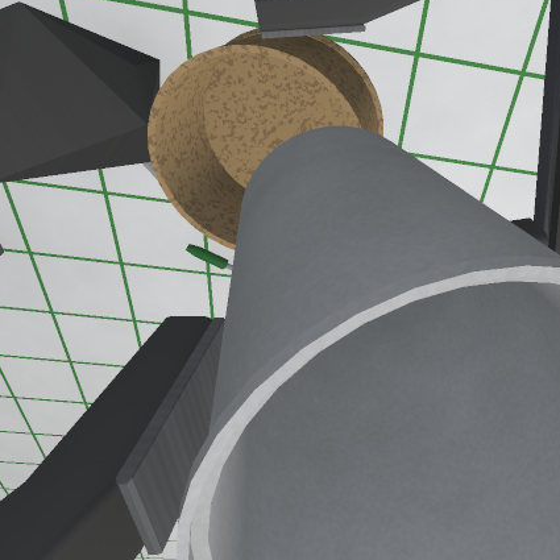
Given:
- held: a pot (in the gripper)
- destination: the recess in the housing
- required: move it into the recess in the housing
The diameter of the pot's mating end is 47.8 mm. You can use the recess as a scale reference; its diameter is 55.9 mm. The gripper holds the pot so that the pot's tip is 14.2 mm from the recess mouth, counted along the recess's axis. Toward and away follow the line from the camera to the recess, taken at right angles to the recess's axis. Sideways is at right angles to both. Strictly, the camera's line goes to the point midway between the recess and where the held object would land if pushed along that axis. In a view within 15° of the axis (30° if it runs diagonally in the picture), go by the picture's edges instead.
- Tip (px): [339, 219]
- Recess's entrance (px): [259, 161]
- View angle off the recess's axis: 26 degrees
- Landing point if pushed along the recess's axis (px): [346, 198]
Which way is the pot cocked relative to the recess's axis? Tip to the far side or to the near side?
Far side
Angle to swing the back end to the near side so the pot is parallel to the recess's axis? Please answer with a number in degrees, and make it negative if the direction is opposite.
-13
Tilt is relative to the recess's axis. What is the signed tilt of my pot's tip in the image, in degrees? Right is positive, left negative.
-13°
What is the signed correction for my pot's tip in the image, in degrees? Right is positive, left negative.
13°
